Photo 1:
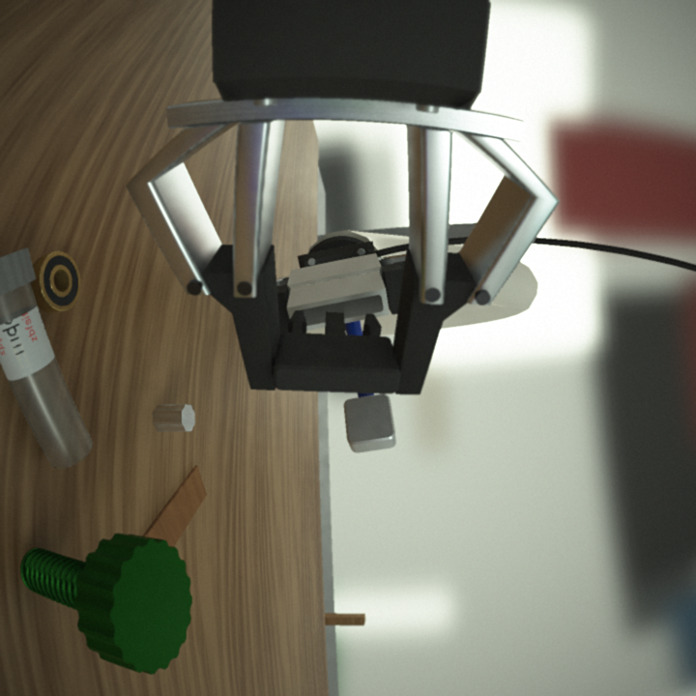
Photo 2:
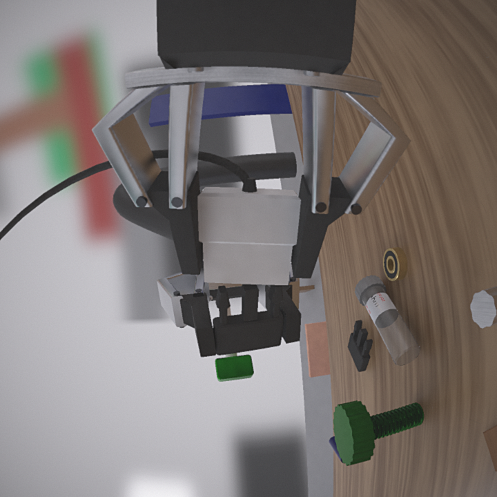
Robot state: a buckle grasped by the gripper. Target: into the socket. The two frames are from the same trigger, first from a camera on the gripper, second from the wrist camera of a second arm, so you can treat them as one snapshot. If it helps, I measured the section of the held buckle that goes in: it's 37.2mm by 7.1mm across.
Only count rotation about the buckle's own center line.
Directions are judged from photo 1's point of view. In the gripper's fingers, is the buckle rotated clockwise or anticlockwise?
clockwise
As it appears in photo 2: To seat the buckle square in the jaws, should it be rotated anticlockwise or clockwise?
clockwise
